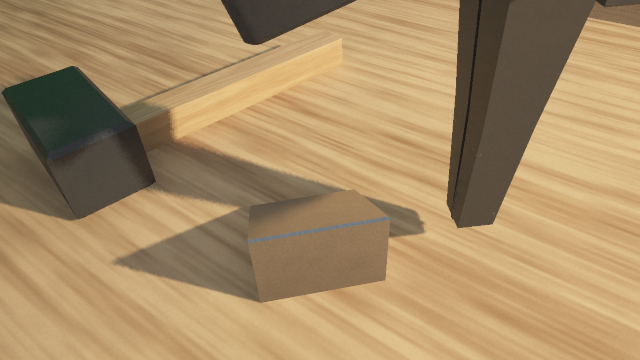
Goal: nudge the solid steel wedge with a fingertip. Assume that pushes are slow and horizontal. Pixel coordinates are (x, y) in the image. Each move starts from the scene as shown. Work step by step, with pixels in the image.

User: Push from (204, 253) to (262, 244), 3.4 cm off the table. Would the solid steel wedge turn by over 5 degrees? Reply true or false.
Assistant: Center of mass: (314, 236)
Looking along the push, its line passes 1.8 cm right of the center of mass.
Pushing on the right turns it counterclockwise.
Answer: true

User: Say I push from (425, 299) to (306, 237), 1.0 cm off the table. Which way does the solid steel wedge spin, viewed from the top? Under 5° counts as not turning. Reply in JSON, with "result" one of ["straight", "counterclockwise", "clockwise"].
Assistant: Center of mass: (314, 236)
The line of the push goes through the center of mass.
The fingertip meets that side 43° from head-on, so it slides along it, and the force ends up right of the center of mass.
That turns it counterclockwise.
Answer: {"result": "counterclockwise"}

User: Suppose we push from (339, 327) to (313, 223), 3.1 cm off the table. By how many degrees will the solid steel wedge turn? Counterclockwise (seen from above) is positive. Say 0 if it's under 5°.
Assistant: Center of mass: (314, 236)
Looking along the push, its line passes 0.1 cm left of the center of mass.
That leaves almost no lever to turn it.
Answer: 0

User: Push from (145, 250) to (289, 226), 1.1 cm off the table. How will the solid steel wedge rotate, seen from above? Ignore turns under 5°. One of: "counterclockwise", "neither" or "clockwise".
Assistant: Center of mass: (314, 236)
Looking along the push, its line passes 1.1 cm left of the center of mass.
Pushing on the left turns it clockwise.
Answer: clockwise

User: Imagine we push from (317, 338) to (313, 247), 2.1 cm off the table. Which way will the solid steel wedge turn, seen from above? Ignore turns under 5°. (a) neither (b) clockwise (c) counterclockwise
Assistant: Center of mass: (314, 236)
Looking along the push, its line passes 0.1 cm left of the center of mass.
That leaves almost no lever to turn it.
Answer: a
